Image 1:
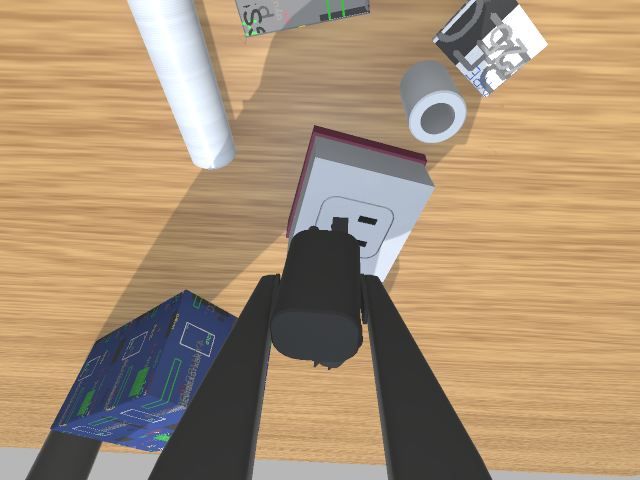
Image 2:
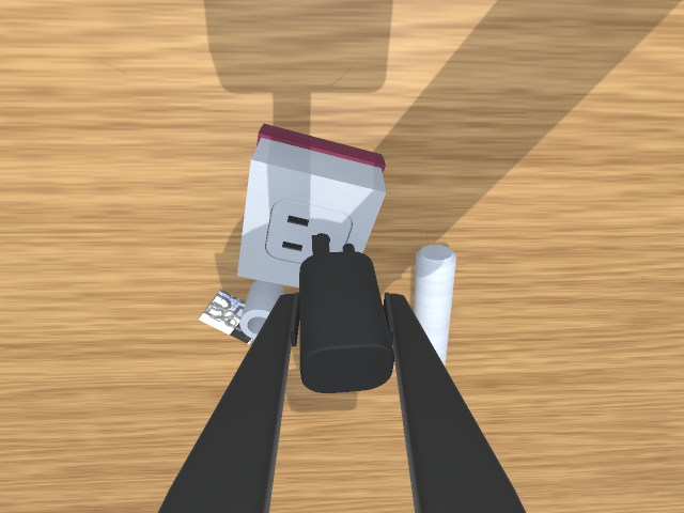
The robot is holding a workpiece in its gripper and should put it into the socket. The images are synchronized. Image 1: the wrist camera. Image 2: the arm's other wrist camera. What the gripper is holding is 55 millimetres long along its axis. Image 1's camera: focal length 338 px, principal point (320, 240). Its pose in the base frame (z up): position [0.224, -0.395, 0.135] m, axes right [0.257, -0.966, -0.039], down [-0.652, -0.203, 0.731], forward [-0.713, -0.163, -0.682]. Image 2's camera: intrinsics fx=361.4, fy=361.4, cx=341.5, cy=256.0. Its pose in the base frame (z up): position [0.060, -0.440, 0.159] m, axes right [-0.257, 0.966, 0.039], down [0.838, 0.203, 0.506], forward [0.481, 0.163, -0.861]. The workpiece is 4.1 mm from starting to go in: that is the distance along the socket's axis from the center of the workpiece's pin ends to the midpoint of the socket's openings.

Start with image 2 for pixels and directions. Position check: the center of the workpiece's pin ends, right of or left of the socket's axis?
Right
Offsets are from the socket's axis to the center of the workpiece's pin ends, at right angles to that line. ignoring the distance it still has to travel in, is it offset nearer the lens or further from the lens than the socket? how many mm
further from the lens, 1.5 mm
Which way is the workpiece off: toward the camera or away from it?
Away from the camera, 1.5 mm.
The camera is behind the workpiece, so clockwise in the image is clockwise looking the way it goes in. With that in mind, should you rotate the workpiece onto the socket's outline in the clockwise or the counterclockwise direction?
Rotate it in the clockwise direction.
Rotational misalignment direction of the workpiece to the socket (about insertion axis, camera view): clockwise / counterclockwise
counterclockwise
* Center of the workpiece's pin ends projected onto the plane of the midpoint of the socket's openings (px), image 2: (333, 241)
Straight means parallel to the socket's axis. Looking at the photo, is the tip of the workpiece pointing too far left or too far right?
It's pointing too far left.
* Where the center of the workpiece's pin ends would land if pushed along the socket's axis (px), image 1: (327, 224)
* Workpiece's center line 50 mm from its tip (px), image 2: (345, 356)
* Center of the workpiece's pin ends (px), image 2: (333, 248)
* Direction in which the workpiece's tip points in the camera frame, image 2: [-0.09, -0.65, 0.76]
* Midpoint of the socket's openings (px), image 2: (307, 236)
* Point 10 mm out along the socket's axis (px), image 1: (353, 244)
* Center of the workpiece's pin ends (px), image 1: (327, 230)
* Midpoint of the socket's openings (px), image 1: (351, 229)
